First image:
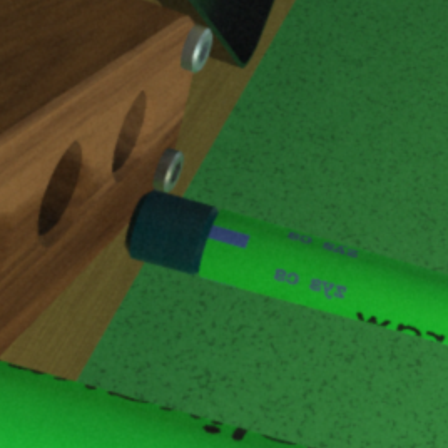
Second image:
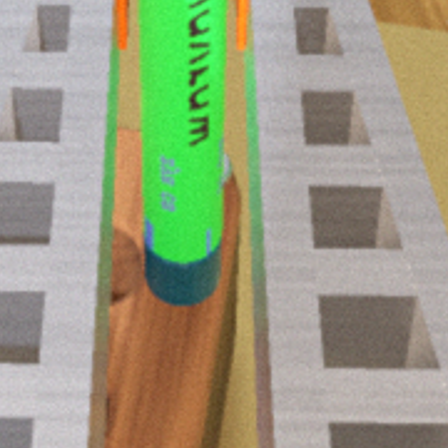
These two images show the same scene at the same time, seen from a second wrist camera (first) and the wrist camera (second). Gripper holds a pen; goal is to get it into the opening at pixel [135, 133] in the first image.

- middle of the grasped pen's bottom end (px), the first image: [136, 221]
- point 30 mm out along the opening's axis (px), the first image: [354, 206]
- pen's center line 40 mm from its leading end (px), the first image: [419, 301]
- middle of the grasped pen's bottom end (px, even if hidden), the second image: [182, 276]
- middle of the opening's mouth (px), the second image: [98, 259]
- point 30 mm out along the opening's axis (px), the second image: [91, 119]
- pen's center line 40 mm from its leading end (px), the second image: [182, 65]
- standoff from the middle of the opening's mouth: 3 mm
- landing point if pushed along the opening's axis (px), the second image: [182, 289]
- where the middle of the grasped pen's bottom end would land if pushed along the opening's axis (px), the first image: [113, 214]
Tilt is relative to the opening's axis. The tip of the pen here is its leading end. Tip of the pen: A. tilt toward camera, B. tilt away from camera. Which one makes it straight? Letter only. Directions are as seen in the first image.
B
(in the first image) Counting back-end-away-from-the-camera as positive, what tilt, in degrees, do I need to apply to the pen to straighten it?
-2 degrees
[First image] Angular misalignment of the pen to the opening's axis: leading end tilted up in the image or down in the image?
down
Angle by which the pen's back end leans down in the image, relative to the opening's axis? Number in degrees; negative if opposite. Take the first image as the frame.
-2
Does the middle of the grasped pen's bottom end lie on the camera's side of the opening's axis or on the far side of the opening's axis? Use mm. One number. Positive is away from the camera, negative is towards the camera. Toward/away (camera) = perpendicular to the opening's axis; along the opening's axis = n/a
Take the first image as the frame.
4
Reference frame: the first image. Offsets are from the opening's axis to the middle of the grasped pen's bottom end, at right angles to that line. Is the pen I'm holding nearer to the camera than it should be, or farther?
It's farther than it should be.
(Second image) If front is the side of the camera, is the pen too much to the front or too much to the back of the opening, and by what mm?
Too much to the front, 5 mm.
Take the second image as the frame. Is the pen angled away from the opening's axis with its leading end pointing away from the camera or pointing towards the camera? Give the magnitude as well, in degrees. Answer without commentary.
towards, 3°
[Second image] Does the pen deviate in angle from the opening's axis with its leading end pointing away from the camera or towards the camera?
towards
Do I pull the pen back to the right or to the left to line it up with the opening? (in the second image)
left
